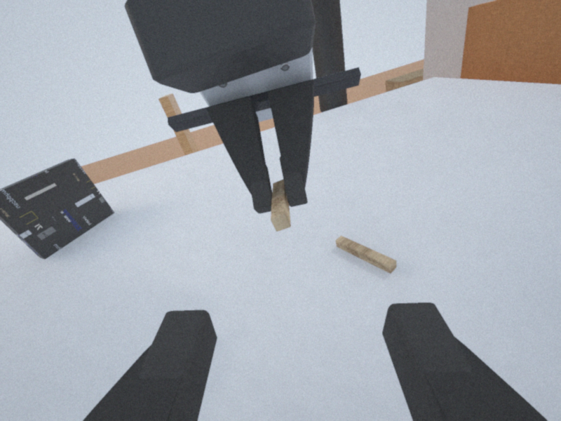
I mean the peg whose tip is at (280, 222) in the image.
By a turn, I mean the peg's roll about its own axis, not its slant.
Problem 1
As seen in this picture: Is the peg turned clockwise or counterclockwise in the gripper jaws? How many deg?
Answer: 9 degrees counterclockwise

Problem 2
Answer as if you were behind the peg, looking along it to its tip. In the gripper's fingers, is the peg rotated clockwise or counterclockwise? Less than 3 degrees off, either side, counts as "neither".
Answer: Clockwise
